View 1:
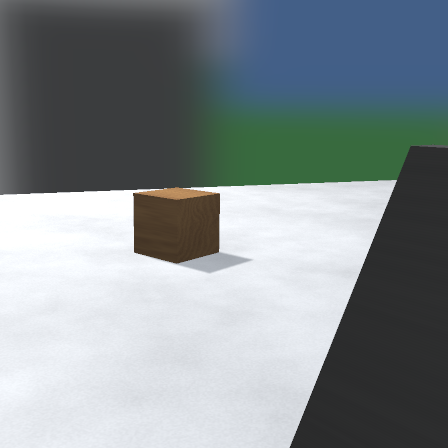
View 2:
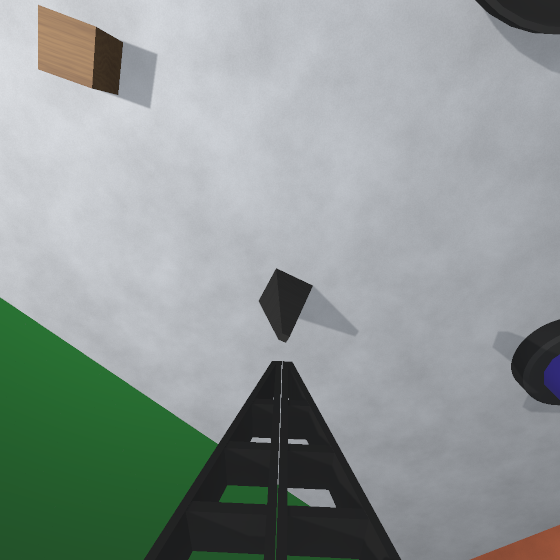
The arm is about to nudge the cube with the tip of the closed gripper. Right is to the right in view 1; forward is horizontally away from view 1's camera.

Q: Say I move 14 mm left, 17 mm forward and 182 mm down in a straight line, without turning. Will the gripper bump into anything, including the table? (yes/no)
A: yes
